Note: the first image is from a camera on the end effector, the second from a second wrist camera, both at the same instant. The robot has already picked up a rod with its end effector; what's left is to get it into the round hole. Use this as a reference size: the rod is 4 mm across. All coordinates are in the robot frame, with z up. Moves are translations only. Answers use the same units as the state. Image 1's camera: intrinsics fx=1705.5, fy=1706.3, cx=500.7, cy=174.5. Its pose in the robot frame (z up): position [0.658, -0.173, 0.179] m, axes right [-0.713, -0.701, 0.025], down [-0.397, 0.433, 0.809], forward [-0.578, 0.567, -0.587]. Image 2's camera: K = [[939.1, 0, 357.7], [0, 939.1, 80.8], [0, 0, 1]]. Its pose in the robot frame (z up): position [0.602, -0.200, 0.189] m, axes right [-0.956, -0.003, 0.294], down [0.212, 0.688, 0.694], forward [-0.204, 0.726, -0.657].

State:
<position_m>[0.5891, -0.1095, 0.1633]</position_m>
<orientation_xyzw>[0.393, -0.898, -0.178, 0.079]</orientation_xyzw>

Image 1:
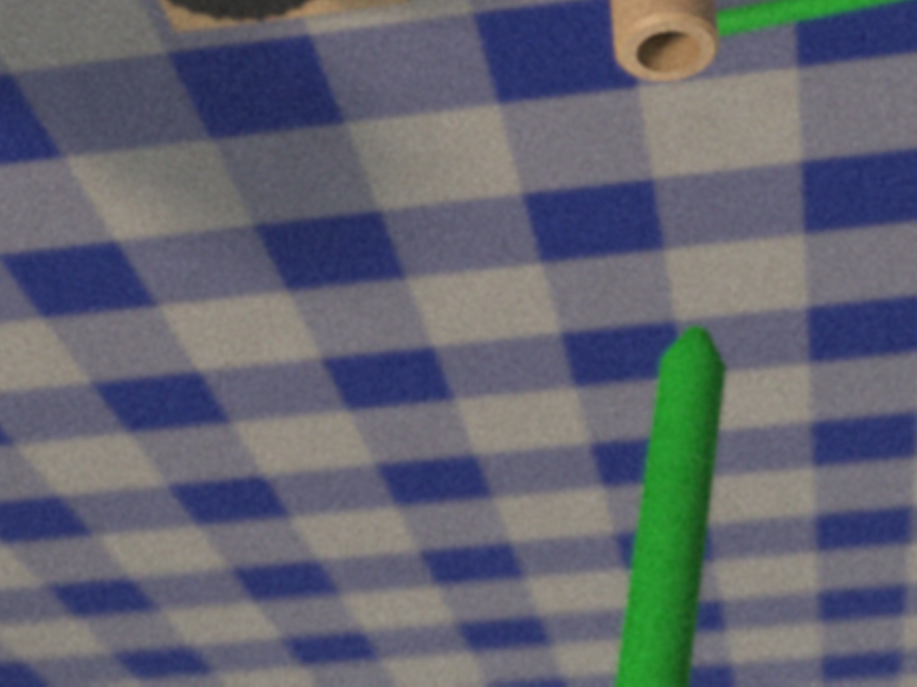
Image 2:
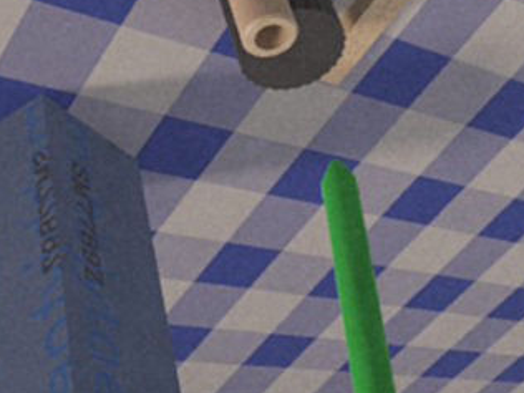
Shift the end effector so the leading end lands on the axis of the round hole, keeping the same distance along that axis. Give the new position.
[0.5917, -0.1114, 0.1633]
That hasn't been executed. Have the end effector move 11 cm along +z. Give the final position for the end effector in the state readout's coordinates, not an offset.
[0.5891, -0.1095, 0.2733]
